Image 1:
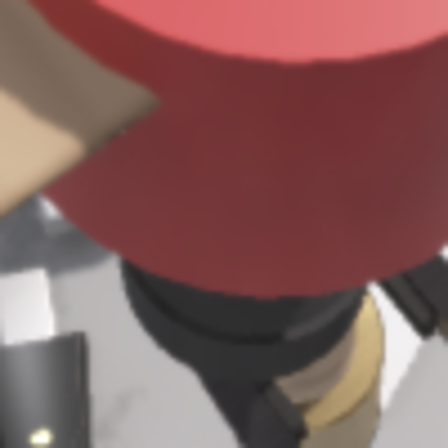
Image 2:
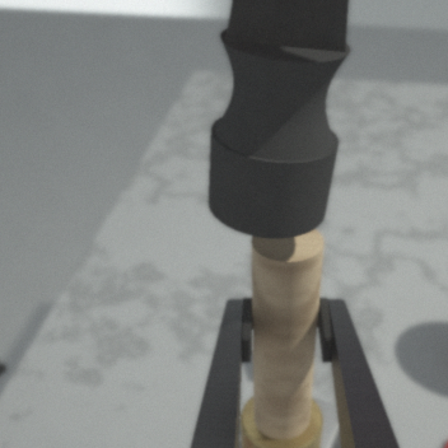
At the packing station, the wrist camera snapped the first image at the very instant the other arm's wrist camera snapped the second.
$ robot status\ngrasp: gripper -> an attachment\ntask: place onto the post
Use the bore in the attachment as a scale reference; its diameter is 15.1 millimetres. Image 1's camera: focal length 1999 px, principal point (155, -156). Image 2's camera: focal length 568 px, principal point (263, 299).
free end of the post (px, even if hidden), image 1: (279, 240)
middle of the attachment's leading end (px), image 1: (245, 255)
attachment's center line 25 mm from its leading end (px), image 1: (253, 169)
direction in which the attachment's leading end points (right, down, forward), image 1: [0.01, 0.45, 0.89]
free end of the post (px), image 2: (287, 240)
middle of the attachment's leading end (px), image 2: (266, 206)
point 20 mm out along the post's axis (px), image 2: (290, 144)
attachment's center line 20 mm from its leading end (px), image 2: (278, 100)
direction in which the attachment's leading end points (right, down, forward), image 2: [-0.09, 0.77, 0.63]
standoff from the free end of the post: 8.0 mm
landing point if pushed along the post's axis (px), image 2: (266, 242)
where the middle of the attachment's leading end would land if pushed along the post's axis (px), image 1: (249, 273)
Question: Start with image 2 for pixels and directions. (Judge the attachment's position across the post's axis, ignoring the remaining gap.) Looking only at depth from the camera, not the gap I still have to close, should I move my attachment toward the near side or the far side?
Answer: Toward the far side.
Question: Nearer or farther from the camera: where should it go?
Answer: farther
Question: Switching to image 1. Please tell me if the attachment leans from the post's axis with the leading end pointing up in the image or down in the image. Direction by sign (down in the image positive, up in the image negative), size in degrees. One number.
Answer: 3
